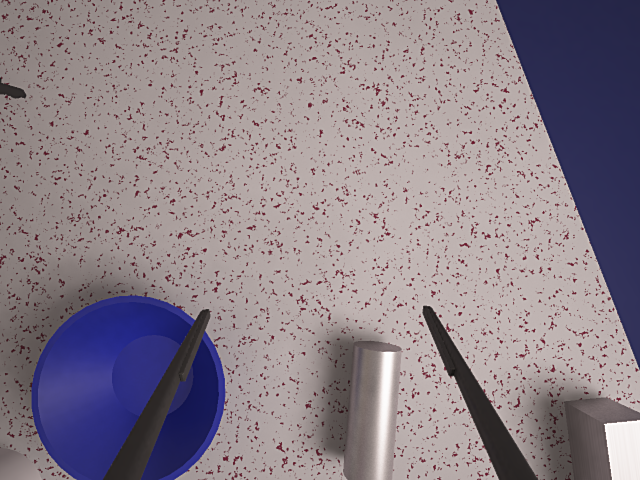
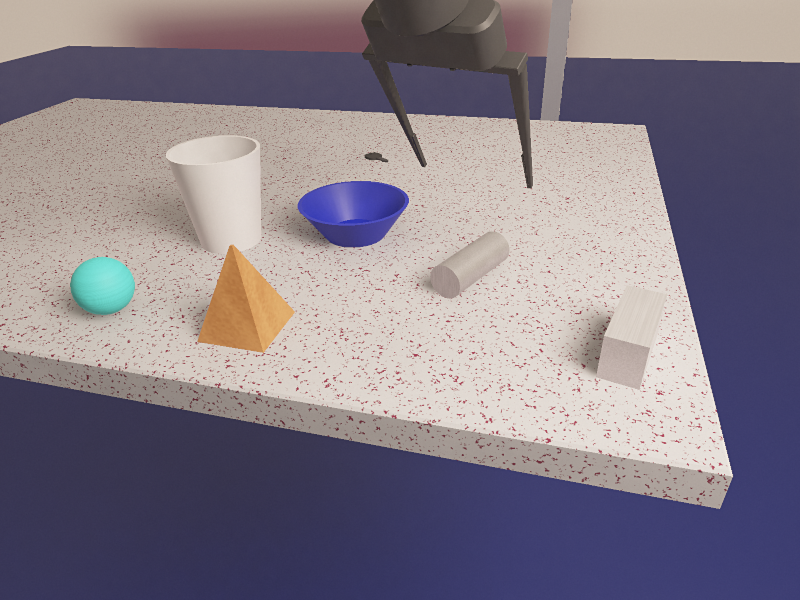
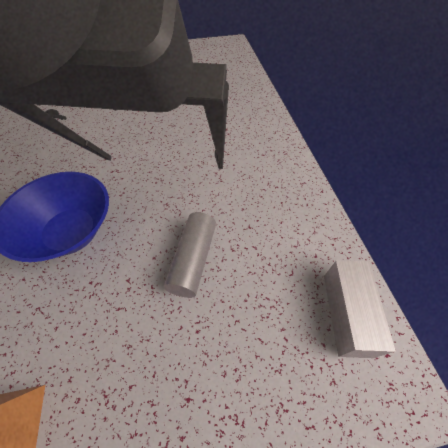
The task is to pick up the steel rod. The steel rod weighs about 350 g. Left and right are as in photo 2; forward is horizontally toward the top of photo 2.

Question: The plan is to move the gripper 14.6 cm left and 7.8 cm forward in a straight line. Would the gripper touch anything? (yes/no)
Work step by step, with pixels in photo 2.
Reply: Path of the gripper's tip: [474, 175] to [316, 150]
Height above the table: 6.1 cm to 6.1 cm
Nothing is in the way.
Answer: no
